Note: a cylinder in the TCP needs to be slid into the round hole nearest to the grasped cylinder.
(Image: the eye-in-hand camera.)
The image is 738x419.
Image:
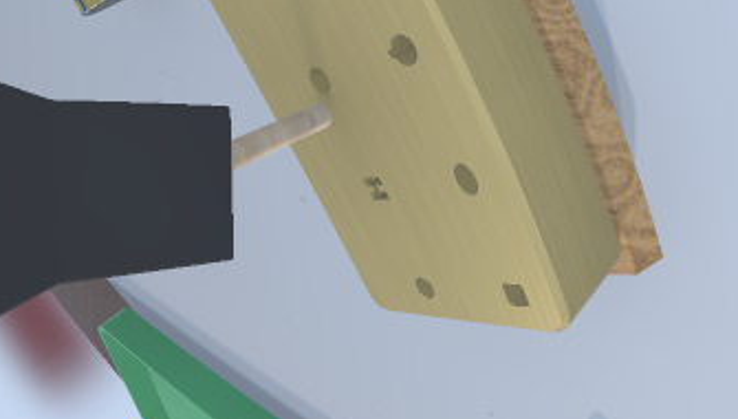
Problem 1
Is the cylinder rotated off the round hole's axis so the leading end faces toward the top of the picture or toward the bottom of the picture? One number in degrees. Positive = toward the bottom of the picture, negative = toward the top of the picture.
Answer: 7

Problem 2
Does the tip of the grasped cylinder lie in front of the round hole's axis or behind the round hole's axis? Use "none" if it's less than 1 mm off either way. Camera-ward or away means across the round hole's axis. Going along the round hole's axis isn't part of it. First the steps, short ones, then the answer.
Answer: Leading end at [321, 115], round hole at [319, 80]
Gap along the axis ≈ 1.9 mm
Pushed straight in, it lands at [329, 110]
Its miss has a component of 7.9 px away from the viewer
Scale that way ≈ 3.37 px/mm
Offset = 7.9 / 3.37 = 2.3 mm
Final answer: Behind

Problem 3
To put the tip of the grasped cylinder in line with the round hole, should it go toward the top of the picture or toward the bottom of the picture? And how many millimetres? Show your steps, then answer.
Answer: Leading end at [321, 115], round hole at [319, 80]
Gap along the axis ≈ 1.9 mm
Pushed straight in, it lands at [329, 110]
Its miss has a component of 30.0 px toward the bottom of the picture
Scale that way ≈ 5.98 px/mm
Offset = 30.0 / 5.98 = 5.0 mm
Final answer: Up, 5.0 mm

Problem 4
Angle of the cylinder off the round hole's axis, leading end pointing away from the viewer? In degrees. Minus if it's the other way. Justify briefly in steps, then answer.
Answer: If it were straight, the cylinder would be seen about 57° from end-on
It's seen about 46° from end-on
Its back end leans 57 - 46 = 11° toward the viewer, so its leading end points away from the viewer
Final answer: 11
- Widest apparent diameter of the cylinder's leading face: 26 px
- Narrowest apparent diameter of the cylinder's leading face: 18 px
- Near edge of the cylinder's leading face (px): [329, 110]
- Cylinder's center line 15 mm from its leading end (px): [257, 144]
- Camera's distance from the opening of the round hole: 11.0 cm
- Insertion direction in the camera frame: [0.75, -0.52, 0.40]
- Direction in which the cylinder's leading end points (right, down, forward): [0.73, -0.38, 0.57]
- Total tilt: 13 deg
